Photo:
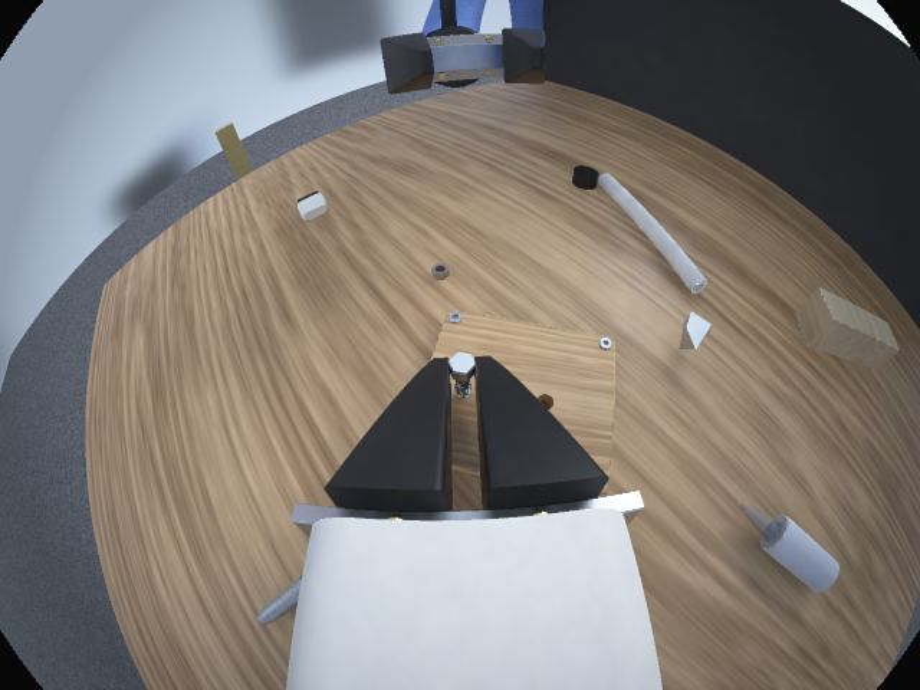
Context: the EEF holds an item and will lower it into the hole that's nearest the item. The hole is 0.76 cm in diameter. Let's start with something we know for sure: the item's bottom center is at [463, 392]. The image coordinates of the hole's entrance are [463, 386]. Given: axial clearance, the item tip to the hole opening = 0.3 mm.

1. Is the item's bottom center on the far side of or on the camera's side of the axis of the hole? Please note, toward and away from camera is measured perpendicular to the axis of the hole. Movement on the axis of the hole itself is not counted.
Camera's side

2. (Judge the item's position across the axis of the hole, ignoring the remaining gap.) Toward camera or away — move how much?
2.8 mm away from the camera.

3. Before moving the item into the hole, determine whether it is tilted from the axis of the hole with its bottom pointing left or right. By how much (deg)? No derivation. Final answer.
Left, 2°

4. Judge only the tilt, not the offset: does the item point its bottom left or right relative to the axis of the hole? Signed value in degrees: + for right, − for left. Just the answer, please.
-2
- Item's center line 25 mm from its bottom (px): [462, 363]
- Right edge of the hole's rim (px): [471, 385]
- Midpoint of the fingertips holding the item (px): [462, 368]
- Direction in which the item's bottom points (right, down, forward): [0.03, 0.55, 0.84]
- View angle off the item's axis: 25°
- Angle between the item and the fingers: 71°
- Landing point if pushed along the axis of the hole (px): [463, 392]
